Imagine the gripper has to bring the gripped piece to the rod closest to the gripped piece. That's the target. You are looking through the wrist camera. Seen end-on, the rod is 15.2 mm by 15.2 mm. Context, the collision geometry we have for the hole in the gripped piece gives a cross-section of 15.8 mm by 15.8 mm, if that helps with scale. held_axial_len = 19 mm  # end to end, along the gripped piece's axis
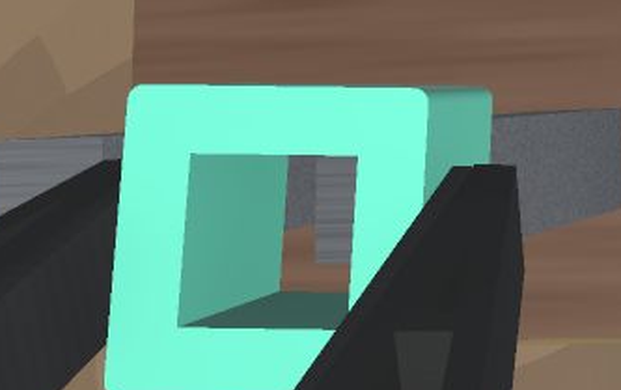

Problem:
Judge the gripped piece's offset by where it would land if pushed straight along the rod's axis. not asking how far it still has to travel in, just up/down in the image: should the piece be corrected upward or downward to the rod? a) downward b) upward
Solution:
b
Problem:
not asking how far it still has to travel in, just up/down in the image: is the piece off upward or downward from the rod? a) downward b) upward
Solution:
a
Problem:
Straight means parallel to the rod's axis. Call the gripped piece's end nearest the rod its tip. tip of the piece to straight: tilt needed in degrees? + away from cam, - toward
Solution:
-9.8°
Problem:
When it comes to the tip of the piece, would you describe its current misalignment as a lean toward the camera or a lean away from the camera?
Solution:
Away
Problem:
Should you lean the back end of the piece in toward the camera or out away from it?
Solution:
away
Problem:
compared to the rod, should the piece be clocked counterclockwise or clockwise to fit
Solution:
counterclockwise
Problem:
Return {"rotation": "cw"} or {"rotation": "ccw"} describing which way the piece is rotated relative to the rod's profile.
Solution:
{"rotation": "cw"}
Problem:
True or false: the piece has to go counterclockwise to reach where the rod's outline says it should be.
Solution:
True.
